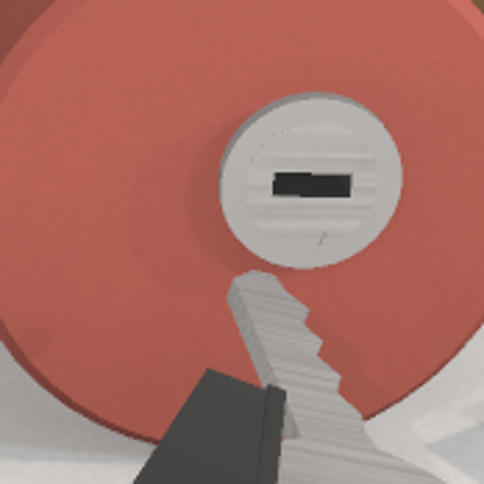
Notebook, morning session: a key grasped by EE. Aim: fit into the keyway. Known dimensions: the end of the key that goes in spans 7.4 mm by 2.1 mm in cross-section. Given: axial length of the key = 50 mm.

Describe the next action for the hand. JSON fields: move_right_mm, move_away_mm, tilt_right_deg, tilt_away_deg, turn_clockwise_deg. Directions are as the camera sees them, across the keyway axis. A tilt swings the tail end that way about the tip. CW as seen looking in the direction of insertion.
{"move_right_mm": 8.2, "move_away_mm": -3.1, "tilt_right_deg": -2, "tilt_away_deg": -1, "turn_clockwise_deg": -15}

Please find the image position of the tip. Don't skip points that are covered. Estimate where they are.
(260, 282)

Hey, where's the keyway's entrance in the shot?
(312, 184)

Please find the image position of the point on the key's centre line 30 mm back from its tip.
(337, 451)

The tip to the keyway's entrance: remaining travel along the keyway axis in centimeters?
0.9 cm

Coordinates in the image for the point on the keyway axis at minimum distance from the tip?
(329, 222)

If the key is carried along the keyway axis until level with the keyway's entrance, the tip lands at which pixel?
(246, 242)
